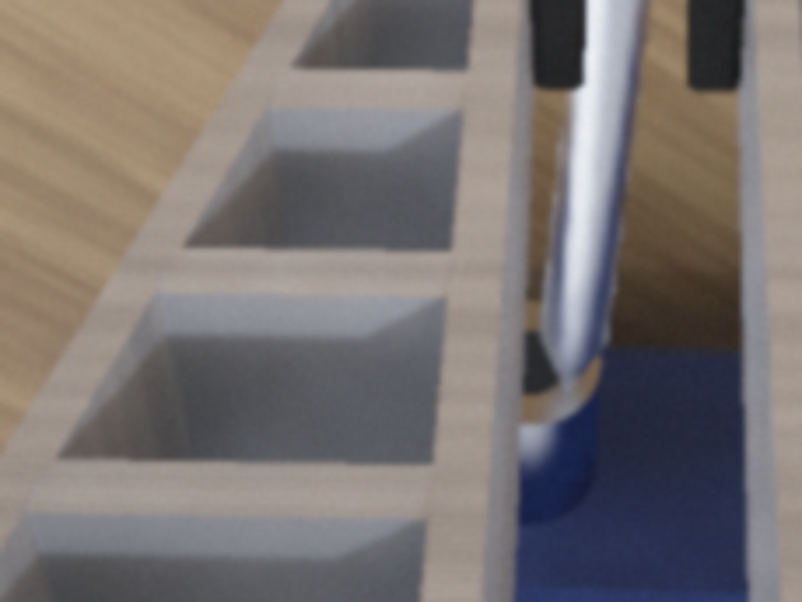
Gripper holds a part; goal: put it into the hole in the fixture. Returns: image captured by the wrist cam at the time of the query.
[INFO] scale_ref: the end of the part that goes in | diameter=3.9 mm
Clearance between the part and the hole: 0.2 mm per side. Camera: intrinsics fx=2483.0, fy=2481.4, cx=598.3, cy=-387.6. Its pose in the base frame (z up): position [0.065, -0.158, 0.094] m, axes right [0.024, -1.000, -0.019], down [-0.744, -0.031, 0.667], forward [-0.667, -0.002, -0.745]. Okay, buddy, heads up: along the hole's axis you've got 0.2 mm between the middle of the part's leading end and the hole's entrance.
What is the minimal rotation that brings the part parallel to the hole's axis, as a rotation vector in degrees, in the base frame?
[0, 0, 3]
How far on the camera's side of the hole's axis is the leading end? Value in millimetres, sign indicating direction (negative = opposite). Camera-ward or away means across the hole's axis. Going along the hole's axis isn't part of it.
2
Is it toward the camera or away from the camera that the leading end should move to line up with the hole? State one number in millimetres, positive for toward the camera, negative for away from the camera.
-2
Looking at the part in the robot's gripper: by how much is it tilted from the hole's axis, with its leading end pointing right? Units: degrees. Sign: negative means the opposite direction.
-3
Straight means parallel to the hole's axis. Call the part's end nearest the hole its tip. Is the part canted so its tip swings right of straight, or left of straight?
Left
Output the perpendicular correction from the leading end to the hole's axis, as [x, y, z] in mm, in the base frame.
[0.0, 2.2, -1.6]
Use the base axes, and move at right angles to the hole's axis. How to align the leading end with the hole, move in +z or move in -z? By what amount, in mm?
-z, 2 mm
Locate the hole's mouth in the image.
[530, 362]
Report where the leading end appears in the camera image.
[567, 386]
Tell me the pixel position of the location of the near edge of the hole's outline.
[529, 395]
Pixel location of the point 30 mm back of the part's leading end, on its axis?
[606, 65]
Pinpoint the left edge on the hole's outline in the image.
[493, 361]
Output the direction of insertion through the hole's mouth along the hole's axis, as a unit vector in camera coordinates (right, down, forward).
[-0.02, 0.74, 0.67]
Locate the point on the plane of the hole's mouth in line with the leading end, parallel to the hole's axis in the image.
[567, 387]
